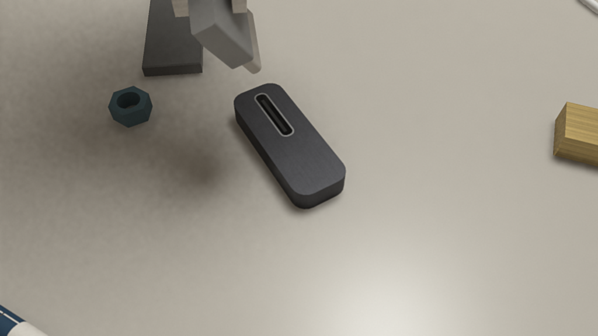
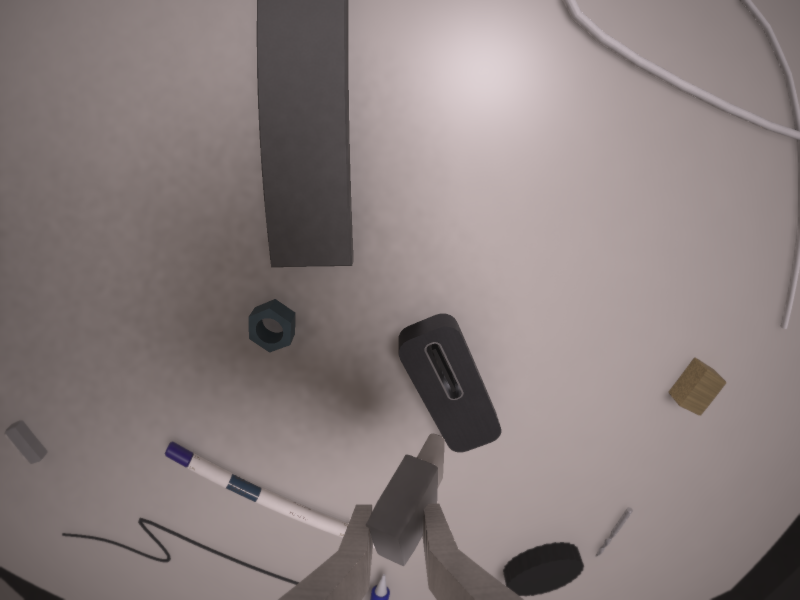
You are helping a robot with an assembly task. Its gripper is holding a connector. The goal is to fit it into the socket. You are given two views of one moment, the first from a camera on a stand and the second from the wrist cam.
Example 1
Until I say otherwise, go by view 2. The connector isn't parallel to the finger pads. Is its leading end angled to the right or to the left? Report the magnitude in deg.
right, 28°
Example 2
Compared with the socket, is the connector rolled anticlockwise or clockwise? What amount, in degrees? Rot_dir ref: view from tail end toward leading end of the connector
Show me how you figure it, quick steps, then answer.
Across its leading end, its midline runs from (429, 455) to (444, 460)
Matched to the socket, that would run from (430, 456) to (443, 458)
So it's rolled about 24° clockwise
Answer: clockwise, 24°
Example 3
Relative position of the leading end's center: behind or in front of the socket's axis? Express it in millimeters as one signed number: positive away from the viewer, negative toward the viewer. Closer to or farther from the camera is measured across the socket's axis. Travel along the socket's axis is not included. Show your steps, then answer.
View 2: leading end at (436, 457), socket at (444, 372)
View 1: leading end at (252, 42), socket at (273, 114)
Let g be the gap along the axis, d the offset away from view 2's camera, and s the offset to the right in view 2
s ≈ -6.7 mm
In view 2 it looks 24.4 mm out along the axis: 0.58 g + 0.81 d + 0.03 s = 24.4
In view 1 it looks 25.9 mm out along the axis: 0.68 g - 0.71 d + 0.15 s = 25.9
Solving: g = 40.8 mm, d = 1.2 mm
Answer: 1.2
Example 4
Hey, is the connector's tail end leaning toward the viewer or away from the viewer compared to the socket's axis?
away
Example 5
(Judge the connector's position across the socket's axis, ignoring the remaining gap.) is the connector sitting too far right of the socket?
no
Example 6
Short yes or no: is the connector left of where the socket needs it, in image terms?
Yes
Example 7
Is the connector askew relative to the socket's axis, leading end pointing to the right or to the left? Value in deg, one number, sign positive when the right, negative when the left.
31
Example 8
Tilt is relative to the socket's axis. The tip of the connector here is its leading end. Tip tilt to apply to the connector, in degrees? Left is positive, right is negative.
+31°
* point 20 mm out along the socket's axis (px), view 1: (271, 79)
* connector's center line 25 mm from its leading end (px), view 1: (210, 3)
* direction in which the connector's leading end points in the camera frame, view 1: [0.45, 0.27, 0.85]
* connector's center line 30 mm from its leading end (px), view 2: (388, 545)
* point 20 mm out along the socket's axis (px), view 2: (451, 406)
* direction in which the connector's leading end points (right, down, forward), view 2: [0.46, -0.58, 0.67]
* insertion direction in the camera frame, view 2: [-0.02, -0.42, 0.91]
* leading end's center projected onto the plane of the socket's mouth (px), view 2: (427, 378)
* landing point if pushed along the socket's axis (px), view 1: (259, 119)
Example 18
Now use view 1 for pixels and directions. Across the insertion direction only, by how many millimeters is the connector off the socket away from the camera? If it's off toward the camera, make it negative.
-2.5 mm
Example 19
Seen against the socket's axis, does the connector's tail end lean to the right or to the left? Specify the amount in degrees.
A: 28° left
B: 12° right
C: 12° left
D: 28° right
A
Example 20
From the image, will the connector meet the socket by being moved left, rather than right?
No
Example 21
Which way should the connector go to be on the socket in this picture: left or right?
right
